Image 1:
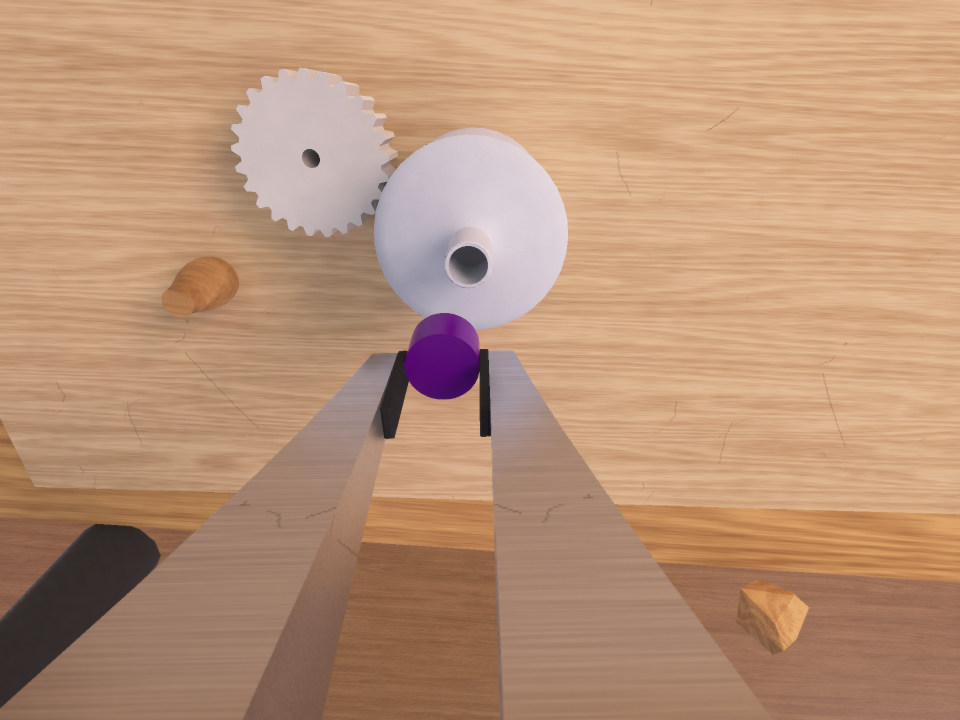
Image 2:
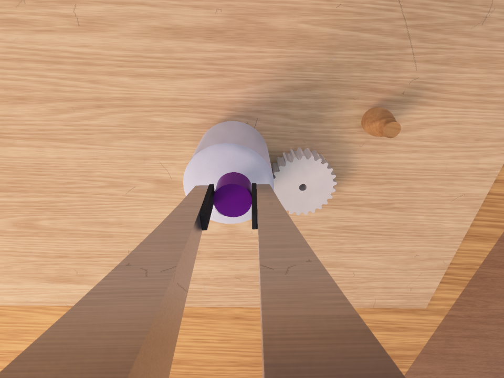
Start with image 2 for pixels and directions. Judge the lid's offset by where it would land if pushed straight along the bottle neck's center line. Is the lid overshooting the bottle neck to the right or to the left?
right
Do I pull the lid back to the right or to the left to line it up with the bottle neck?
left
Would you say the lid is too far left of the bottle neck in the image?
No
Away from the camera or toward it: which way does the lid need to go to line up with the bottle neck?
away
